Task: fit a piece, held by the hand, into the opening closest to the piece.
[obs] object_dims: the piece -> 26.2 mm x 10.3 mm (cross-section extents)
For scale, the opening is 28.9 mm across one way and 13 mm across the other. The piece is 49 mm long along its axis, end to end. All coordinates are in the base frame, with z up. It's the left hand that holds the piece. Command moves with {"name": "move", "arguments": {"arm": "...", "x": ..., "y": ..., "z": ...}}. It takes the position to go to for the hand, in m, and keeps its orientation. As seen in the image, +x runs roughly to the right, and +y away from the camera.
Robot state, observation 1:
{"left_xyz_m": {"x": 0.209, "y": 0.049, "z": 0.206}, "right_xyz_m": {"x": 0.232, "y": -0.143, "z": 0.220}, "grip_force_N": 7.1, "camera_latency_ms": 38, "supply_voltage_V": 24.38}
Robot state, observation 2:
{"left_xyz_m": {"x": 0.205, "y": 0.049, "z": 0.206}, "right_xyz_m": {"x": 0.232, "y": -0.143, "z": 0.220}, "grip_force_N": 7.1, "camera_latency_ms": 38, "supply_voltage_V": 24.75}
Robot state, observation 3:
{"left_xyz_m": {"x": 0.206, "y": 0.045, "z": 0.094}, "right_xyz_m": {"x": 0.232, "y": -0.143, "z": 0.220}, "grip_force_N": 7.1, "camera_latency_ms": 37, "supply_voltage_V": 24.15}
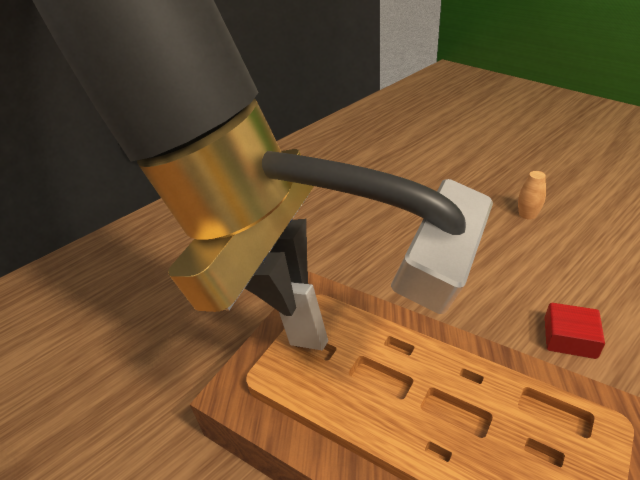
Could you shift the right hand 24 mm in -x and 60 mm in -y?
{"name": "move", "arguments": {"arm": "right", "x": 0.208, "y": -0.203, "z": 0.220}}
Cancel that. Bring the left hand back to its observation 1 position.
{"name": "move", "arguments": {"arm": "left", "x": 0.209, "y": 0.049, "z": 0.206}}
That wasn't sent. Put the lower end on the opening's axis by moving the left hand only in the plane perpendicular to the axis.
{"name": "move", "arguments": {"arm": "left", "x": 0.210, "y": 0.047, "z": 0.094}}
